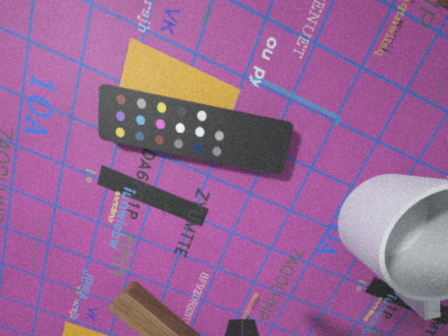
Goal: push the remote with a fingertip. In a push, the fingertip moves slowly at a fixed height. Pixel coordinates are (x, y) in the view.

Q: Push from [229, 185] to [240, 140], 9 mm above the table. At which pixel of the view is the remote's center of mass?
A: [196, 132]

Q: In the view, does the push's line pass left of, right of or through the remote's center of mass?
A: Right of it

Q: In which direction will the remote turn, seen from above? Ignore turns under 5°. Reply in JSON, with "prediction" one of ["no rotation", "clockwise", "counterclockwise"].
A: {"prediction": "counterclockwise"}
